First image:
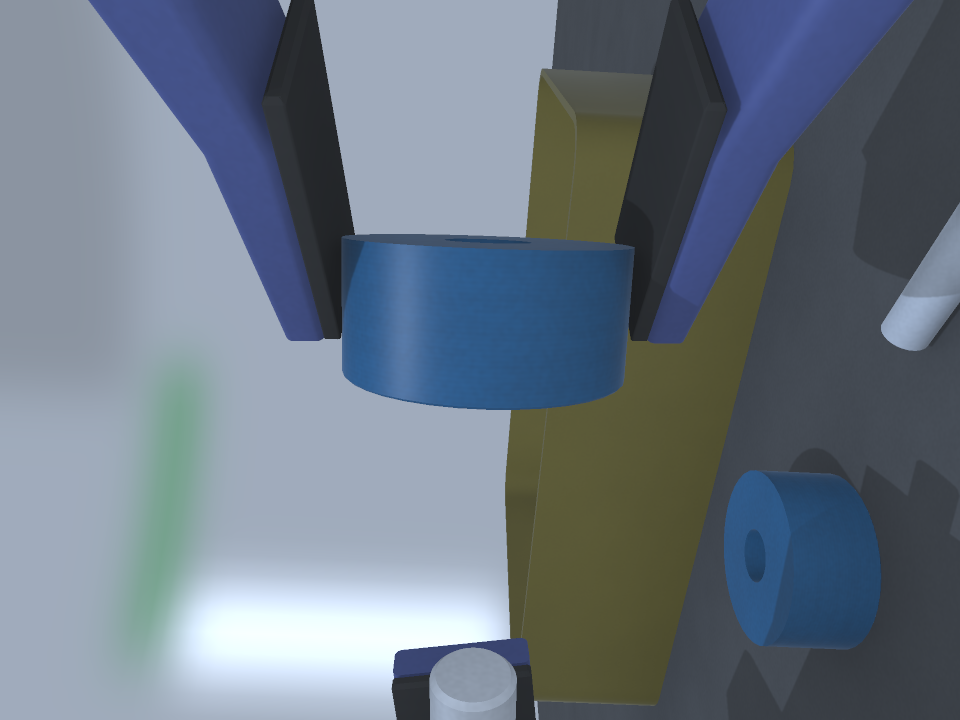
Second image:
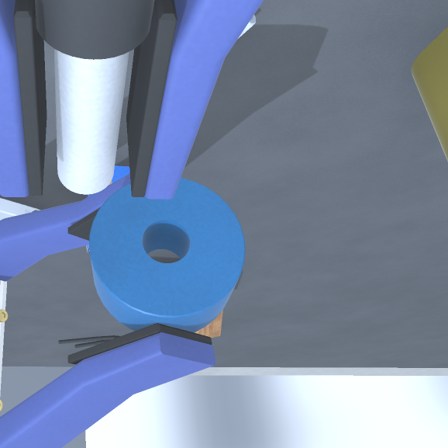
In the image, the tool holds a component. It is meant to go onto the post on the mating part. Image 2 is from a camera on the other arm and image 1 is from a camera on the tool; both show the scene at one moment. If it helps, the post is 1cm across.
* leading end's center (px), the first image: [483, 372]
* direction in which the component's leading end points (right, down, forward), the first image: [-0.04, 0.98, 0.21]
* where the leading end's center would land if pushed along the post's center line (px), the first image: [481, 574]
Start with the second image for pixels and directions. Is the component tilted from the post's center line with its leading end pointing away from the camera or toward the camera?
toward
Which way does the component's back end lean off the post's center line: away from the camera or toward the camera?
away
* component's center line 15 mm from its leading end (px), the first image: [487, 253]
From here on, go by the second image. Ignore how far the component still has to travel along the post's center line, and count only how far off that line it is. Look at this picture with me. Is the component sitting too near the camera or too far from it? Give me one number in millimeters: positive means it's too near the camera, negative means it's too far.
-5.5 mm
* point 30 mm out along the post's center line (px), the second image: [81, 246]
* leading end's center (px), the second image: [166, 241]
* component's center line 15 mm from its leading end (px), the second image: [162, 266]
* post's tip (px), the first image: [473, 673]
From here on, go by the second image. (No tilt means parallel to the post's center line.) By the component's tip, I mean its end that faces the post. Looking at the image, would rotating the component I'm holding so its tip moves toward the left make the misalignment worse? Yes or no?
Yes
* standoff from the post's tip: 0.0300 m
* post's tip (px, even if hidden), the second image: [85, 172]
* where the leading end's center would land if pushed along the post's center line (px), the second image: [191, 166]
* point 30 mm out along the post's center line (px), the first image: [474, 431]
